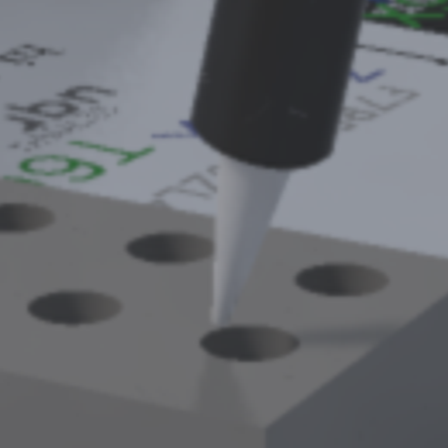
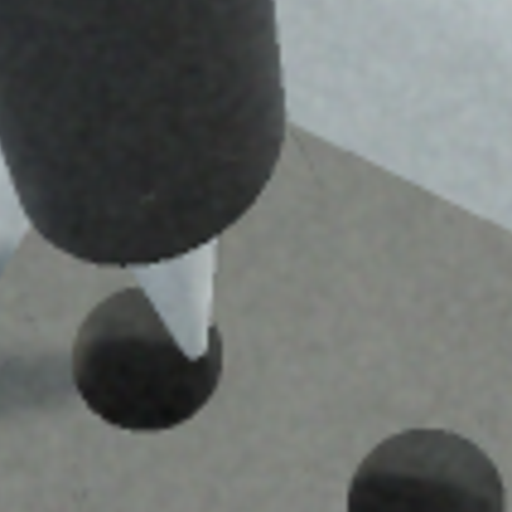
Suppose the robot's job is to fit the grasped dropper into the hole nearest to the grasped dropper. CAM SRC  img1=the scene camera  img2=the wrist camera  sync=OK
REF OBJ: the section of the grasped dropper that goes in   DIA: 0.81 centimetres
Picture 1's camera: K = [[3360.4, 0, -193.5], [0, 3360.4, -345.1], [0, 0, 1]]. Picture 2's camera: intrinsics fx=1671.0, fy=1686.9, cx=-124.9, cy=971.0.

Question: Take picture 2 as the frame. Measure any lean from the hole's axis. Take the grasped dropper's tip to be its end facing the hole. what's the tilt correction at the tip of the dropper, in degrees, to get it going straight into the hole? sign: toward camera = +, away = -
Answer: -3°
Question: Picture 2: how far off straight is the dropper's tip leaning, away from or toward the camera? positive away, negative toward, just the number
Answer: -3°
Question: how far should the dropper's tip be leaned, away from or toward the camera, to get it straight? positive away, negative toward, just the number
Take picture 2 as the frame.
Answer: +3°
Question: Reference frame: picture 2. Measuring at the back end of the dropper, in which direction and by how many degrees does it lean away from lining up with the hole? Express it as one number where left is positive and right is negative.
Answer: +13°
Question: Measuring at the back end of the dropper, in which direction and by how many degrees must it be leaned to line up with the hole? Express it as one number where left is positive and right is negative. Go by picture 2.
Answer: -13°
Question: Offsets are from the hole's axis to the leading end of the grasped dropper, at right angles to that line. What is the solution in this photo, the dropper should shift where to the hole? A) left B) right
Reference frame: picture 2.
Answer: A
